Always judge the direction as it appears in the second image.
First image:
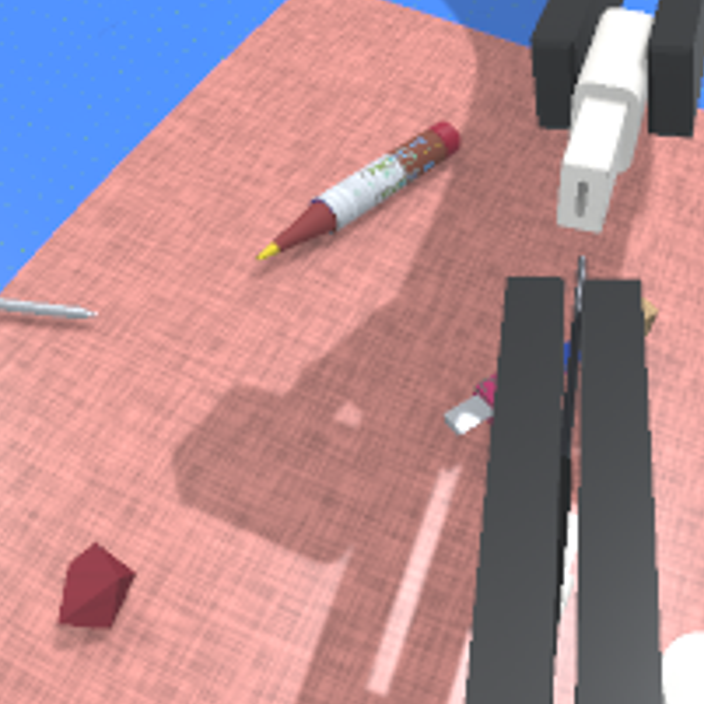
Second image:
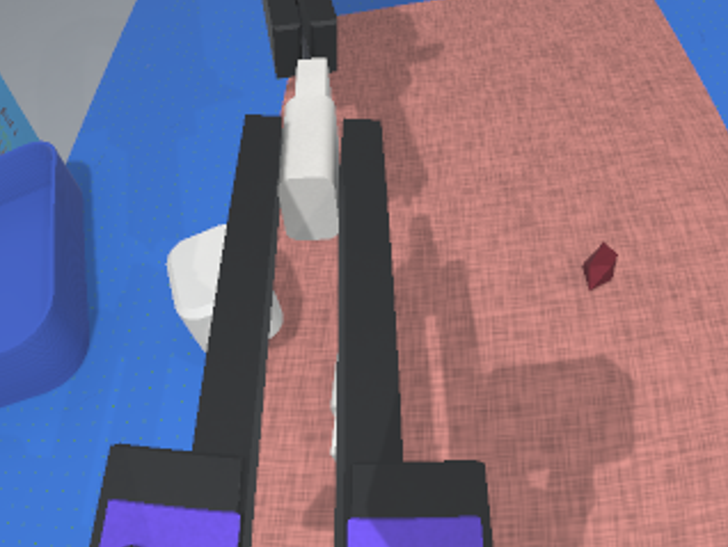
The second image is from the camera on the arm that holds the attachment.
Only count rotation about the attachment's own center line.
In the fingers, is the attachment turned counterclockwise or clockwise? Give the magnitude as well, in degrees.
counterclockwise, 8°
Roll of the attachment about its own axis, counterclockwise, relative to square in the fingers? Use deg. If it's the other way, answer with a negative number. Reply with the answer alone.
8
